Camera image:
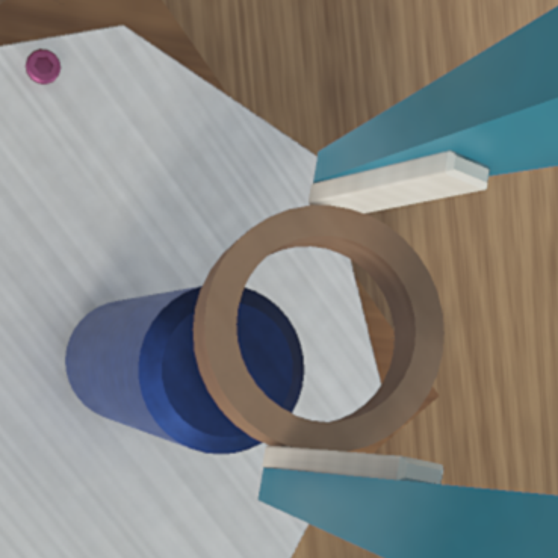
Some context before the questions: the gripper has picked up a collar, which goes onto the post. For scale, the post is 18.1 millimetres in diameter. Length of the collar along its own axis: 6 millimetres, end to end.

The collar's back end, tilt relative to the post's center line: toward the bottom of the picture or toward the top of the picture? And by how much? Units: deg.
Up, 5.5°
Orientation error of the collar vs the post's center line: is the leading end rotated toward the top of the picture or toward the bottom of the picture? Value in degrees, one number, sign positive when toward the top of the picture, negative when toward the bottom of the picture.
-5.5
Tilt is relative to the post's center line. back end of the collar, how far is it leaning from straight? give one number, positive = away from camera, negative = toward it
-3.6°
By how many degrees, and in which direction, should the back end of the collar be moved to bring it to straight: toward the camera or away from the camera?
3.6°, away from the camera
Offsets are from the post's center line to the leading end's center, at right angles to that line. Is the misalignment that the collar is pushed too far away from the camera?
Yes
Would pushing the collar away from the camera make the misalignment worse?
Yes
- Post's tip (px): [228, 369]
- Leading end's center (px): [310, 334]
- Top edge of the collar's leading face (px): [311, 217]
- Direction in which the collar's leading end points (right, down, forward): [-0.31, 0.08, 0.95]
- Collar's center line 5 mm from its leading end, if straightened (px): [327, 334]
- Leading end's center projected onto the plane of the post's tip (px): [302, 334]
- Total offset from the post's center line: 0.89 cm
